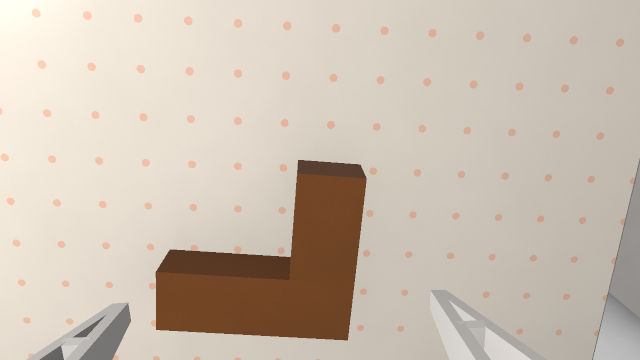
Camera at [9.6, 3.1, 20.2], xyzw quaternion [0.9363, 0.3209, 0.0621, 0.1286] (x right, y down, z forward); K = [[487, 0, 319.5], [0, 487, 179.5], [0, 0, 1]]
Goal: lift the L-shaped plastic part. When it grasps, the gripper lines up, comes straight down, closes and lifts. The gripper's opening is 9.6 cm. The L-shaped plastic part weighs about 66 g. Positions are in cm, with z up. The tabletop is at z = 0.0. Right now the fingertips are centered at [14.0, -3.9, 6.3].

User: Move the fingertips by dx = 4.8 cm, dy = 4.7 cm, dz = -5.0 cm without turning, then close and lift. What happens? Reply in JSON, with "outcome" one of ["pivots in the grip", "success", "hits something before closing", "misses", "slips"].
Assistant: {"outcome": "hits something before closing"}

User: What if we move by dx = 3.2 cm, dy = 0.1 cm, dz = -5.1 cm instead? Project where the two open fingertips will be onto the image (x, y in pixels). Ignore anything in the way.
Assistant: [234, 285] and [455, 277]

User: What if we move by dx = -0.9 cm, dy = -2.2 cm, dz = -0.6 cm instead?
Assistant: [77, 333] and [363, 321]

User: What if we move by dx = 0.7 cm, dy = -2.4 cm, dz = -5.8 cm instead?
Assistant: [159, 288] and [375, 279]
